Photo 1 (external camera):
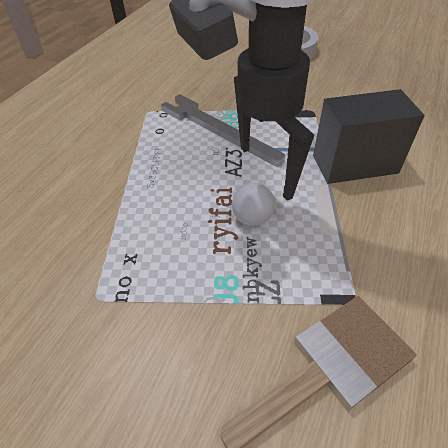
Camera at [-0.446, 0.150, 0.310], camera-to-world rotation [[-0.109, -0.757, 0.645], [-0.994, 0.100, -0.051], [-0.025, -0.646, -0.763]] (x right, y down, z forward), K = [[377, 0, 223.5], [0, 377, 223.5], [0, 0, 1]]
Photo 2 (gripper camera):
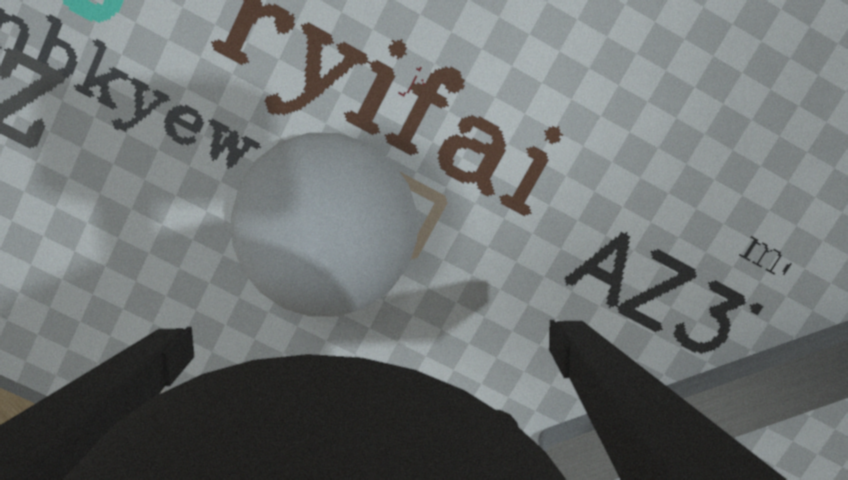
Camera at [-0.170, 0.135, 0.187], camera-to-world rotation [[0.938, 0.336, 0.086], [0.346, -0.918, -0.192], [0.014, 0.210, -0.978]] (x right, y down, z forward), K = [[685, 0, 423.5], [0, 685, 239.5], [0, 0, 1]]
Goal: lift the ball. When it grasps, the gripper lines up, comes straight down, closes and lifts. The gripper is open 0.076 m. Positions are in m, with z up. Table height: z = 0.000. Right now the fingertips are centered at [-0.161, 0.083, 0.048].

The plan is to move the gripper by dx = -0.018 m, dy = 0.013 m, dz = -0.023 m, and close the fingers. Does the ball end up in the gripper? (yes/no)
yes
